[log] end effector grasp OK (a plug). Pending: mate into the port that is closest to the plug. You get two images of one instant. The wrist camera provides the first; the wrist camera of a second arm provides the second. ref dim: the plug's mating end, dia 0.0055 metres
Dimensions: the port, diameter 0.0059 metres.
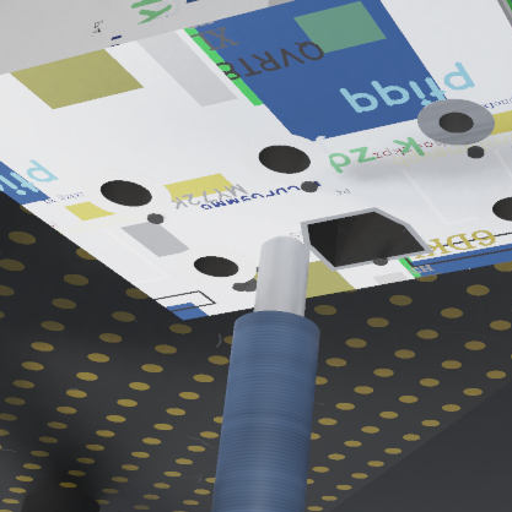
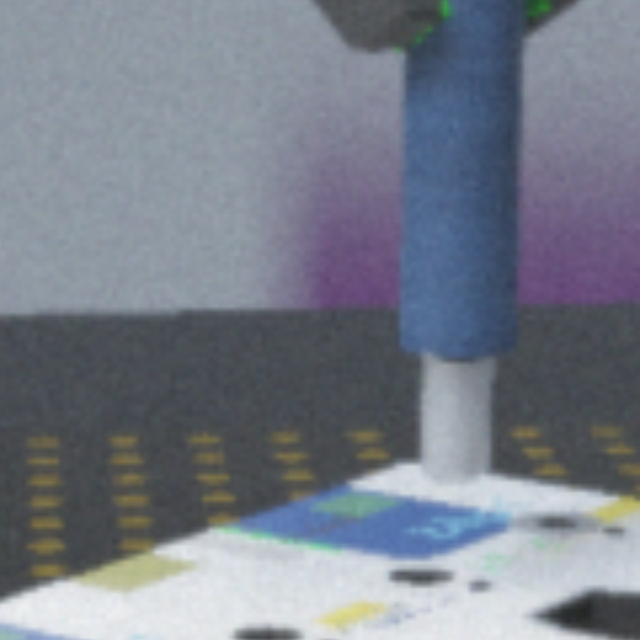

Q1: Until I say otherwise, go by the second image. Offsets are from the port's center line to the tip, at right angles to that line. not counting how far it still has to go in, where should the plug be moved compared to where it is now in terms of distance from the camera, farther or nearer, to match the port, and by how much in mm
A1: farther, 3.1 mm
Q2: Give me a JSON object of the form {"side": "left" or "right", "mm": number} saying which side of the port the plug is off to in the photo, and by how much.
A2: {"side": "right", "mm": 2.7}
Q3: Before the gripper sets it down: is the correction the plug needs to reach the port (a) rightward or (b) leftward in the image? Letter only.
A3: b
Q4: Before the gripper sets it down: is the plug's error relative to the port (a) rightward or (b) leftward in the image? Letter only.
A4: a
